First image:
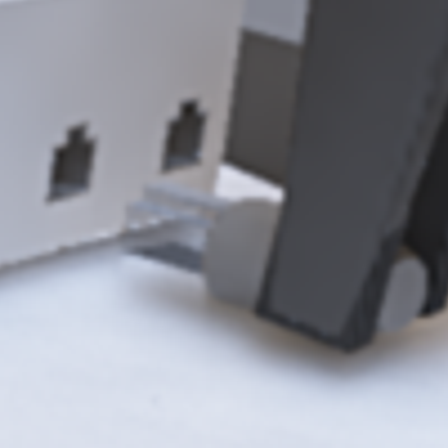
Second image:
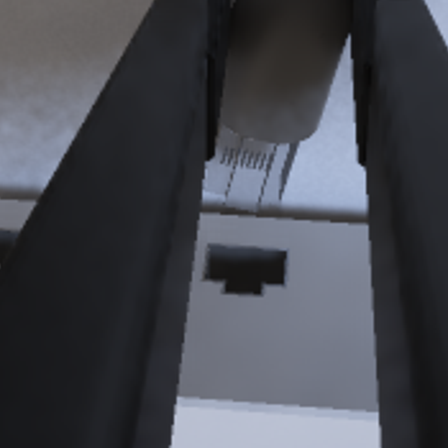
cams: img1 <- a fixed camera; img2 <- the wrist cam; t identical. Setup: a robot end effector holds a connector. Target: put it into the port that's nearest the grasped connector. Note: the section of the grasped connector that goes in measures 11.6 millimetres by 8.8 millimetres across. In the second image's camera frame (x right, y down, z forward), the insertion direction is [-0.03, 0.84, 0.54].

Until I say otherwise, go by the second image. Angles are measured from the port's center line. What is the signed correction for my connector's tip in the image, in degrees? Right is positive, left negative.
11°

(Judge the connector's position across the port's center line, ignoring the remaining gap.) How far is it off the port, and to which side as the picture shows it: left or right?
0.8 mm to the left

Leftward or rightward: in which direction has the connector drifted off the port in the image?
Leftward

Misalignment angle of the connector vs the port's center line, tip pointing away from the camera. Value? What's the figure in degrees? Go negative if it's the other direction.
1

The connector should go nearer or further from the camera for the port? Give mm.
Nearer, 4.9 mm.

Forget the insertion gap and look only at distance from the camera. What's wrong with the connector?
Too far from the camera.
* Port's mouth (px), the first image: (71, 169)
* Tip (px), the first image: (149, 222)
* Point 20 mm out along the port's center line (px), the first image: (202, 200)
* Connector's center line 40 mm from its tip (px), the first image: (389, 292)
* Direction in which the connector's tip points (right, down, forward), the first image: [-0.77, -0.29, 0.57]
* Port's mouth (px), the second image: (246, 264)
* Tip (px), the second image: (242, 184)
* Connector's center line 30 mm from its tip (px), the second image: (287, 31)
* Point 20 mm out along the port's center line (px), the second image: (248, 167)
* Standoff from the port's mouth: 12.1 mm
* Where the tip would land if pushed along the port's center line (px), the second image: (241, 241)
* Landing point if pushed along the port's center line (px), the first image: (70, 203)
